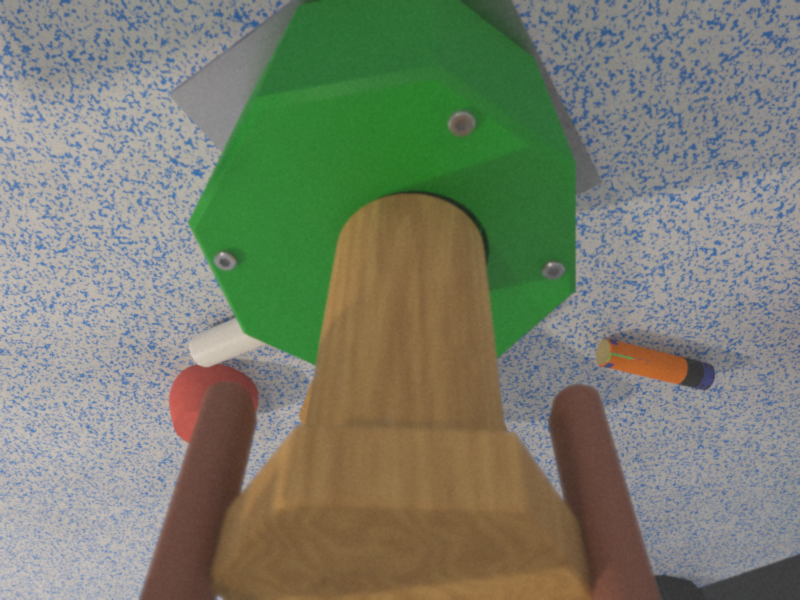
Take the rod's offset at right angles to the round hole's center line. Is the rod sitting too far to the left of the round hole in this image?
Yes
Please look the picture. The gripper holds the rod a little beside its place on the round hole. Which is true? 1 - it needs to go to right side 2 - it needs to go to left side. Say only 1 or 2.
1
